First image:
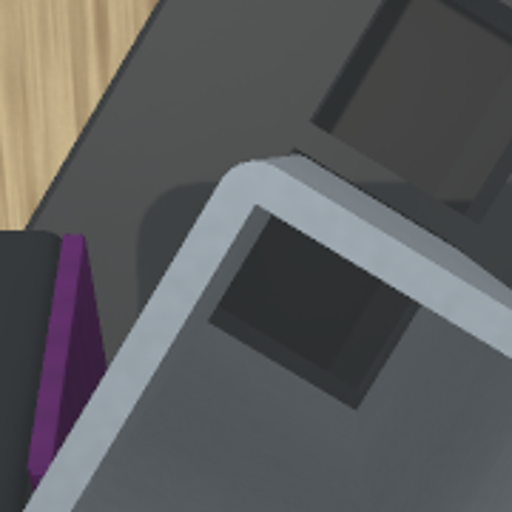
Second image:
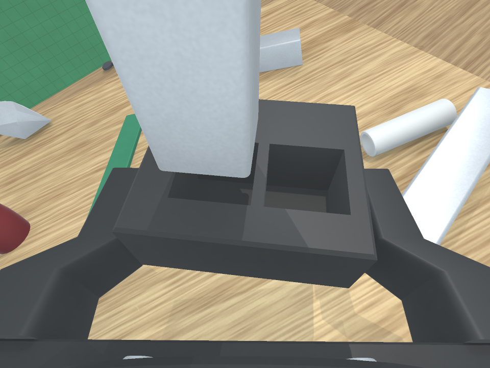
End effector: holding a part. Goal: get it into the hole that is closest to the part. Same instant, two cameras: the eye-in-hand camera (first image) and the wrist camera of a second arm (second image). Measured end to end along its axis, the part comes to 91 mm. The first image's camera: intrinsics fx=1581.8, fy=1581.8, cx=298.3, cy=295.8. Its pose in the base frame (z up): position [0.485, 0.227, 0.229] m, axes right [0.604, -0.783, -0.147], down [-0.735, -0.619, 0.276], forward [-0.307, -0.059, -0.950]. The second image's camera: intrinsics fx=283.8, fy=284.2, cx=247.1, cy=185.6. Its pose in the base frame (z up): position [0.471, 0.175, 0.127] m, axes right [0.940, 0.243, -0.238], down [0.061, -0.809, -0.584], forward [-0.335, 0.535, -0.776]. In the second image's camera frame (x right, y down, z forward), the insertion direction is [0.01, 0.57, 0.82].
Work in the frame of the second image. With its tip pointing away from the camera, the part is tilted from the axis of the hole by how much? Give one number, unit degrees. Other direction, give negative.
0
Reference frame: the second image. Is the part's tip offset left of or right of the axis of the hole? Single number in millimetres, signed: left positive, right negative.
0.0
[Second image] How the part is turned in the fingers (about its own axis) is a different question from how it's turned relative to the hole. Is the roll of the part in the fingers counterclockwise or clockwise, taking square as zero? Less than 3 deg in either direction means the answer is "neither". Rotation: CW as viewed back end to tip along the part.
Clockwise
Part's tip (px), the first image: (327,292)
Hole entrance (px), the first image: (327,283)
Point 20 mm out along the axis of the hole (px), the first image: (326,301)
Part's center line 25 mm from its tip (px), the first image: (327,320)
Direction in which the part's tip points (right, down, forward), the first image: [0.02, -0.09, 1.00]
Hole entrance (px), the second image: (216,168)
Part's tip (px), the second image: (211,139)
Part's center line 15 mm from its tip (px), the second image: (202,83)
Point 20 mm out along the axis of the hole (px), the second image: (206,107)
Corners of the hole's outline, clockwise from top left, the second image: (187,137), (258,142), (250,205), (167,197)
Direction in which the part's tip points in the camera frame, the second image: [0.01, 0.57, 0.82]
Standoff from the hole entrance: 10.6 mm
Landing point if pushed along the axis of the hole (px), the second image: (216,168)
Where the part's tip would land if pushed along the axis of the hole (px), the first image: (327,283)
